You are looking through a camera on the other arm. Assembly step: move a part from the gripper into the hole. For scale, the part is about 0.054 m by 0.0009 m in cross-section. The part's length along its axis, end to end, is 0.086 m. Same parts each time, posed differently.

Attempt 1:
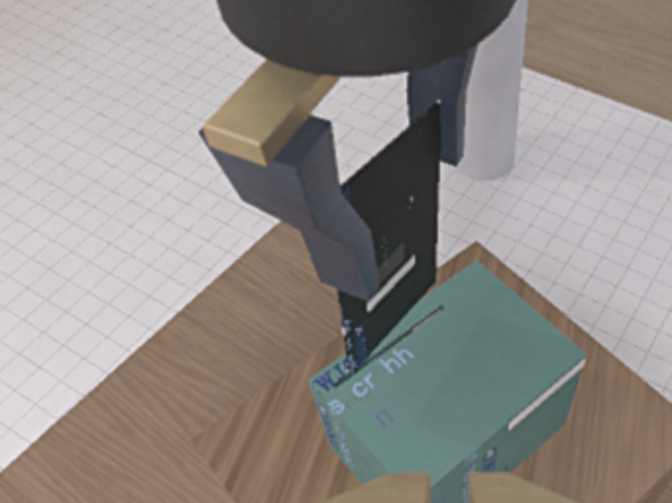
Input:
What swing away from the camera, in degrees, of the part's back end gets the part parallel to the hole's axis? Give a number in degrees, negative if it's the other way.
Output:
-3
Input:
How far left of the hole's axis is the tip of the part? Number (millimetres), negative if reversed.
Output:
-2.5

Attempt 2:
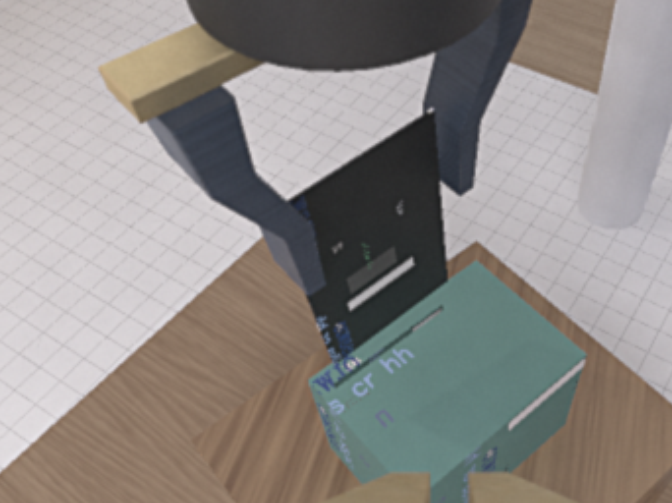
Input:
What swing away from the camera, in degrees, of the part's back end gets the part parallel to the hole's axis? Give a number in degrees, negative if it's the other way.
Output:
3
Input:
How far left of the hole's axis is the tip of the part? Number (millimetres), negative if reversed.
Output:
-1.8

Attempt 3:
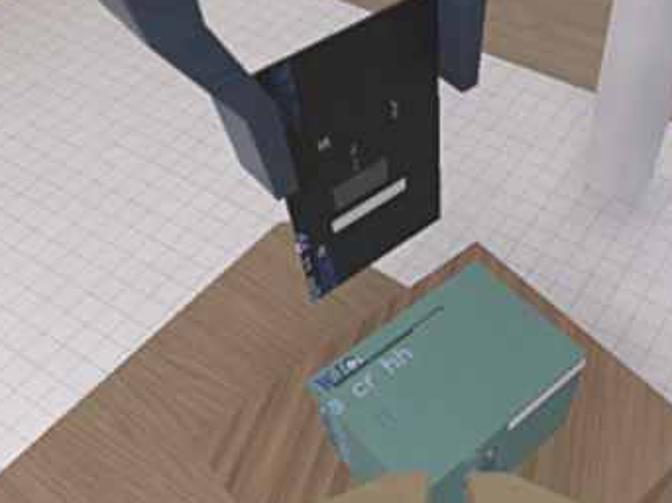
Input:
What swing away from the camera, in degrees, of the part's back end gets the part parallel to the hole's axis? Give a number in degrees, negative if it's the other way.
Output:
0
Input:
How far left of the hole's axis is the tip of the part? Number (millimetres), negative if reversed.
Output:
0.0

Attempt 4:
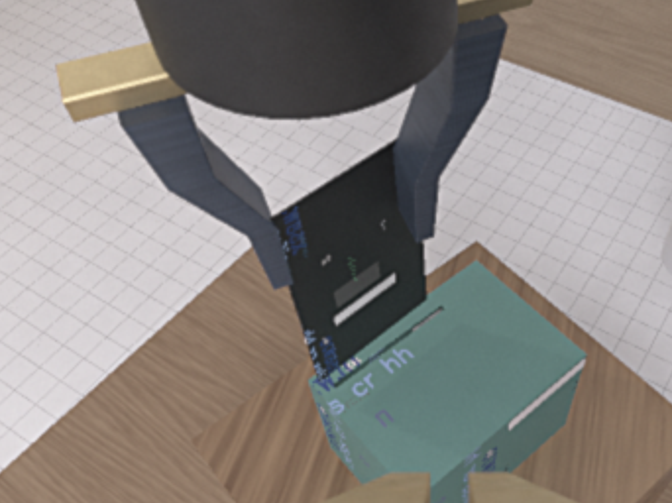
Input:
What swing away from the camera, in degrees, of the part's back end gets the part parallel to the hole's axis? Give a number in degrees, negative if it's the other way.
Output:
-1
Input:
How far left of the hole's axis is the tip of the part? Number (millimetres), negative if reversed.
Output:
5.7

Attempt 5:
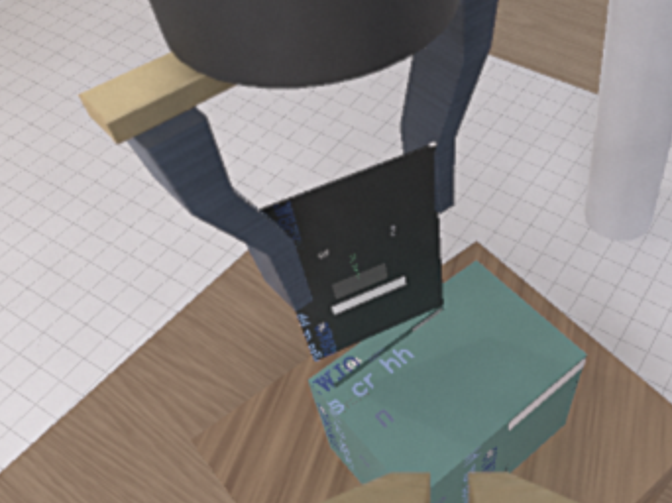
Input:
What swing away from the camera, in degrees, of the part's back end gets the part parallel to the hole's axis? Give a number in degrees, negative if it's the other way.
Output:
2
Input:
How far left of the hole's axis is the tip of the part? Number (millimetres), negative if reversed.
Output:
3.4
